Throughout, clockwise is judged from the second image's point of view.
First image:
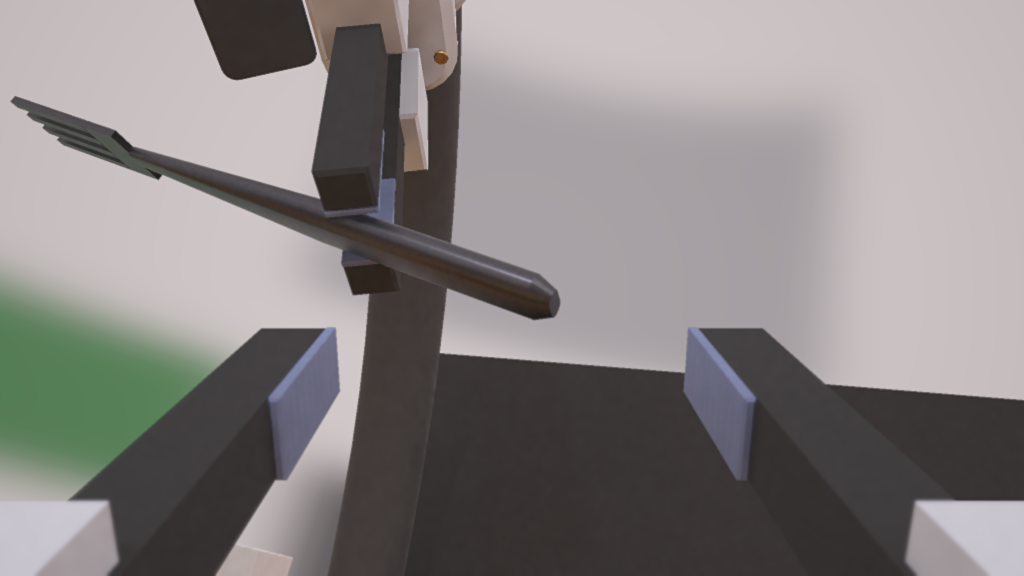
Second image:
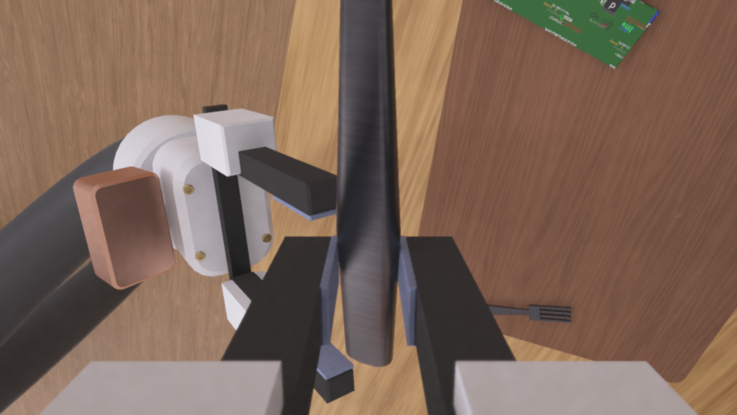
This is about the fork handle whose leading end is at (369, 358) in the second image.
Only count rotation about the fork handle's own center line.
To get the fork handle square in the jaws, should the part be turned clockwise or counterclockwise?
Counterclockwise

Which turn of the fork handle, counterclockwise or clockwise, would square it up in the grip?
Counterclockwise
